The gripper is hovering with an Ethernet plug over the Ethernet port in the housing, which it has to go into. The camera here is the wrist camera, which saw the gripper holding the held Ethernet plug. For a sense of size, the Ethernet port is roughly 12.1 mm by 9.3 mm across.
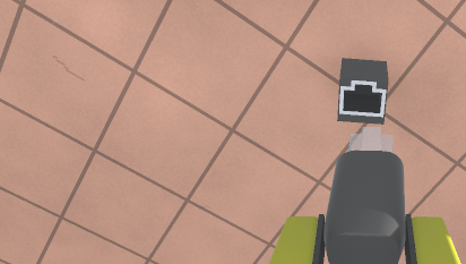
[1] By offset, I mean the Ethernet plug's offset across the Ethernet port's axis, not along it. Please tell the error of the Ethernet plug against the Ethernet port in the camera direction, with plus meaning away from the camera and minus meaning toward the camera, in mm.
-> +1.1 mm
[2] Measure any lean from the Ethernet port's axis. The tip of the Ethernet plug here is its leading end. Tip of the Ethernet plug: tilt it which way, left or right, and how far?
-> 3° to the left
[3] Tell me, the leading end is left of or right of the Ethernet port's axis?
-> right
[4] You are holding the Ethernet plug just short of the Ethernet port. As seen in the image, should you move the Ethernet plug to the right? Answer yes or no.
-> No
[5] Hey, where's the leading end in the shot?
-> [371, 144]
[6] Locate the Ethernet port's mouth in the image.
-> [362, 101]
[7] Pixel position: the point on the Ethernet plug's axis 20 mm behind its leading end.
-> [368, 182]
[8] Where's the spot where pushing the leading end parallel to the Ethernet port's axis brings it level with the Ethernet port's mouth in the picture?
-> [371, 105]
